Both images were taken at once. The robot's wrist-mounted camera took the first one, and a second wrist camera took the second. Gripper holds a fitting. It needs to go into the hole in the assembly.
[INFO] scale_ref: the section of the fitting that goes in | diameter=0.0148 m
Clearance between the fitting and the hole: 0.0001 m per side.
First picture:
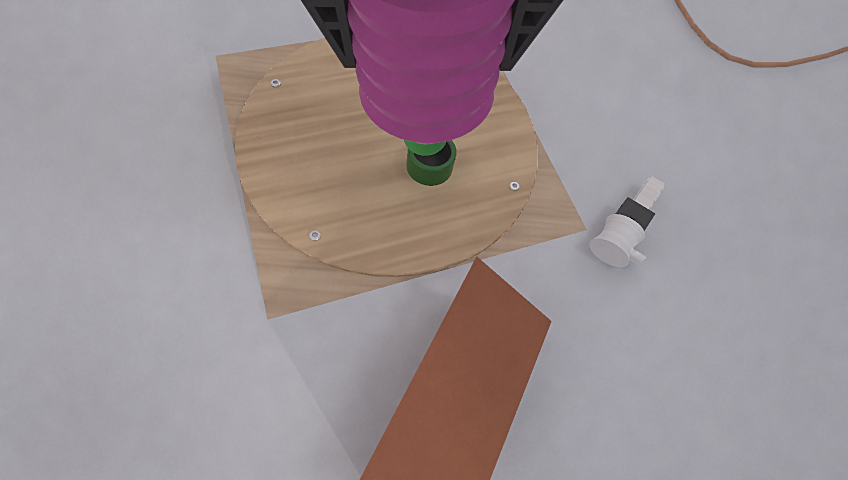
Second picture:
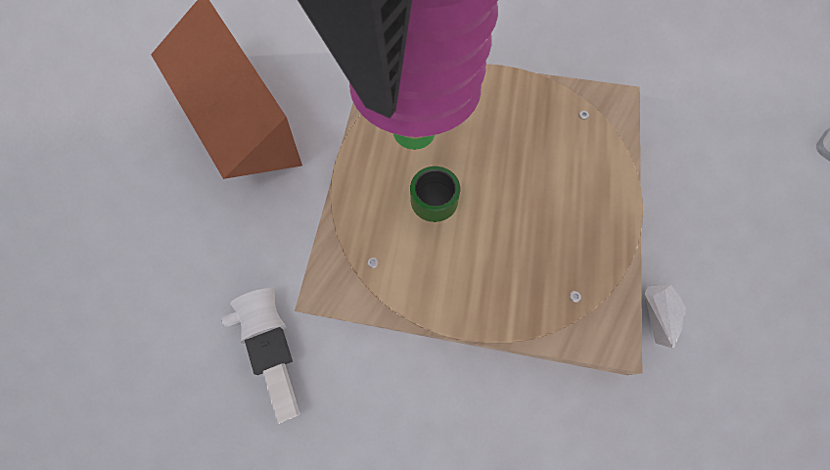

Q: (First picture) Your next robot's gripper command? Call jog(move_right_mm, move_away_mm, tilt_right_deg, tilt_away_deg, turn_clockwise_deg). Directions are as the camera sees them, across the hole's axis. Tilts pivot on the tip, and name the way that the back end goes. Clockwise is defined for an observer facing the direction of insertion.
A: jog(3.4, 12.4, 4, 1, 0)
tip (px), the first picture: (425, 138)
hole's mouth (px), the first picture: (432, 149)
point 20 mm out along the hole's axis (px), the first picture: (438, 115)
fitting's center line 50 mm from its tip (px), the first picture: (429, 8)
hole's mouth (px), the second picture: (435, 187)
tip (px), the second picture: (414, 133)
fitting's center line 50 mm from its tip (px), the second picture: (418, 5)
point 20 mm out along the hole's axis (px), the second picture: (437, 160)
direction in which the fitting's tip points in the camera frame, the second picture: [-0.02, 0.42, 0.91]
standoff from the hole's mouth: 22 mm
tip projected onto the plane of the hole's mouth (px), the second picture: (414, 165)
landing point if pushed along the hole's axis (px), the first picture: (419, 174)
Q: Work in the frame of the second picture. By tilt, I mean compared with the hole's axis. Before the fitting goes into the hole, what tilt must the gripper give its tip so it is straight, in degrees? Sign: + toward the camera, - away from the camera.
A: -4°
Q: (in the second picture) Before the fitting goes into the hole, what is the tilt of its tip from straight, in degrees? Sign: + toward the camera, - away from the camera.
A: +4°
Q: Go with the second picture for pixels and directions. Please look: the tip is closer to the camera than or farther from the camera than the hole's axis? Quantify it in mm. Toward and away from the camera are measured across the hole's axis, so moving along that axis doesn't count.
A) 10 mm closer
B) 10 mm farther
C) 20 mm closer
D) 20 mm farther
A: B
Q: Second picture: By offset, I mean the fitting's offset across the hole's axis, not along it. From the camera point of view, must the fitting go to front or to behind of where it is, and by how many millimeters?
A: To front, 10 mm
